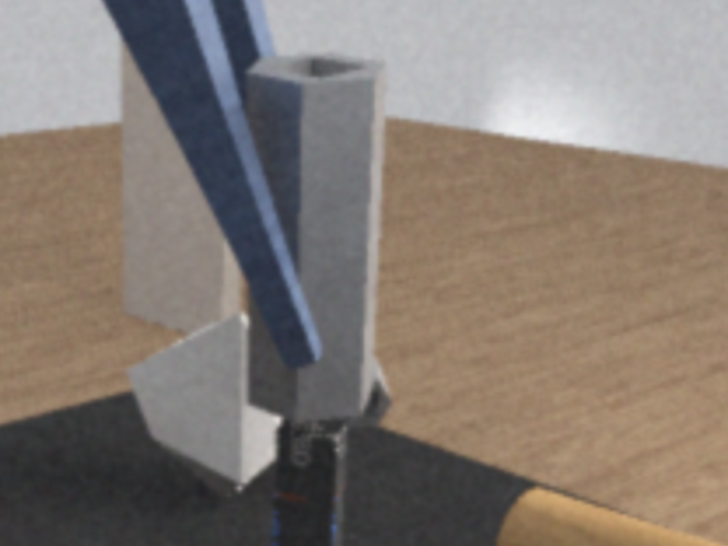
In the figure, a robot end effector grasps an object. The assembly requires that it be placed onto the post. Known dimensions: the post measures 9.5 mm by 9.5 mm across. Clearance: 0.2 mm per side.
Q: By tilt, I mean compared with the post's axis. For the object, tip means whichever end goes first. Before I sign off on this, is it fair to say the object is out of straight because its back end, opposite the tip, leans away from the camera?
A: No

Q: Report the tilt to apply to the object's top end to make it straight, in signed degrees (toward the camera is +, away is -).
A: -6°

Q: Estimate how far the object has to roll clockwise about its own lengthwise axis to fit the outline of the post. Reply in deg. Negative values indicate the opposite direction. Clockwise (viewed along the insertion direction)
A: -32

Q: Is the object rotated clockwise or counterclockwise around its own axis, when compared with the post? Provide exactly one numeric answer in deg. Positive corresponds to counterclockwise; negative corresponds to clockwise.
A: -32

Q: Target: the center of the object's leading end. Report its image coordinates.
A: (309, 397)

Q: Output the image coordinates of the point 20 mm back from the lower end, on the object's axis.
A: (312, 267)

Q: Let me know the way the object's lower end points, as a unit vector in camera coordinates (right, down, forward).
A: [0.01, 0.87, 0.50]

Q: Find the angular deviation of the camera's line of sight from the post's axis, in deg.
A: 70

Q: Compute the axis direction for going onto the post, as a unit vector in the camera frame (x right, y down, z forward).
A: [-0.02, 0.91, 0.41]

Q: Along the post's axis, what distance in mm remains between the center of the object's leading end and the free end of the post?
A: 3.5 mm

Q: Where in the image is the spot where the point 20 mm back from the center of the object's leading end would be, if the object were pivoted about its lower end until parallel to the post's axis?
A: (315, 263)

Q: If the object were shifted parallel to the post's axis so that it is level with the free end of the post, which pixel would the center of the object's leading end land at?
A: (308, 420)

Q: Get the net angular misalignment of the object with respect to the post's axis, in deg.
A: 6
